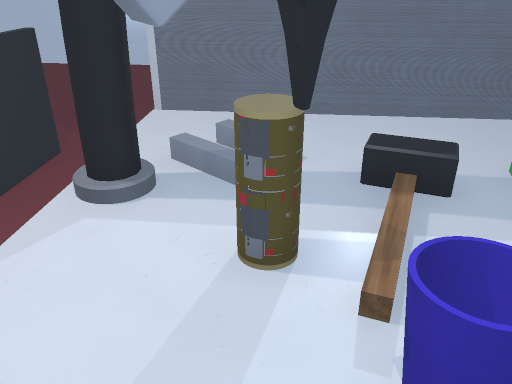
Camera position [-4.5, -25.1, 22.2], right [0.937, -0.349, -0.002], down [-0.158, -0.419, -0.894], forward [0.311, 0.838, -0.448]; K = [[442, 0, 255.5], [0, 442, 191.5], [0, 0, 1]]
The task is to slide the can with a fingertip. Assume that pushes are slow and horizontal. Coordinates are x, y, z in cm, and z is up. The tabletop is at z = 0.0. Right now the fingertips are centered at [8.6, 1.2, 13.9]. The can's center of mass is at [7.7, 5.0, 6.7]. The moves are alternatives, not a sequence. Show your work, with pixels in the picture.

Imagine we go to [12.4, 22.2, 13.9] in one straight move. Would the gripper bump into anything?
Path of the gripper's tip: [301, 108] to [249, 55]
Height above the table: 13.9 cm to 13.9 cm
Nothing is in the way.
Answer: No.

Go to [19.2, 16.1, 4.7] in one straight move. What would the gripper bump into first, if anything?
Path of the gripper's tip: [301, 108] to [325, 144]
Height above the table: 13.9 cm to 4.7 cm
After 1.3 cm, a finger hits the can at [297, 109].
Answer: The can
